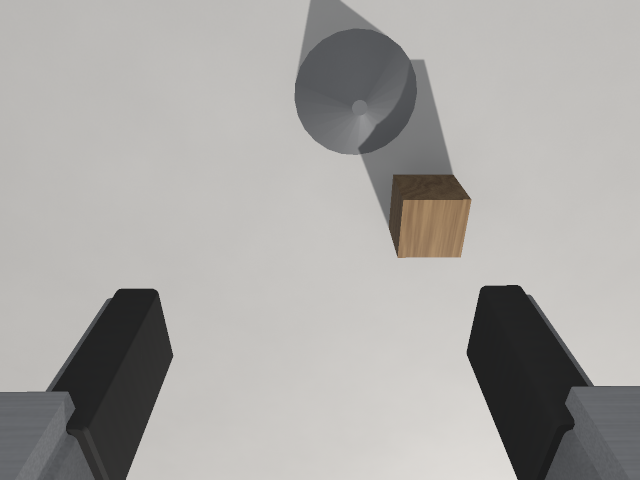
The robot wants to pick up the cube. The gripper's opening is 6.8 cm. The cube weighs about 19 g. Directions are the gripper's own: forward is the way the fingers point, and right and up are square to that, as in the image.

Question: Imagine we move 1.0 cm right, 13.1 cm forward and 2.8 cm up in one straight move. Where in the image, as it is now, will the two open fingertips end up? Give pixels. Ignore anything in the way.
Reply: [262, 80] and [414, 79]

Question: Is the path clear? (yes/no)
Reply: yes

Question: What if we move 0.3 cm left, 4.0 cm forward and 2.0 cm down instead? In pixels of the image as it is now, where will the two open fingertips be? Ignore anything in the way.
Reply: [206, 291] and [416, 289]

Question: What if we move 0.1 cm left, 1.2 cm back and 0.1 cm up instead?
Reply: [146, 362] and [488, 358]

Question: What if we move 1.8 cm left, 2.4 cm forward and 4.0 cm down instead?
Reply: [154, 372] and [370, 370]

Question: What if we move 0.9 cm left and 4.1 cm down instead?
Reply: [161, 441] and [414, 438]

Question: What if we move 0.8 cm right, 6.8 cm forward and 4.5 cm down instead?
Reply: [256, 297] and [423, 296]

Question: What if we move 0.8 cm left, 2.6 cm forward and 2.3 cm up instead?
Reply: [148, 183] and [423, 181]
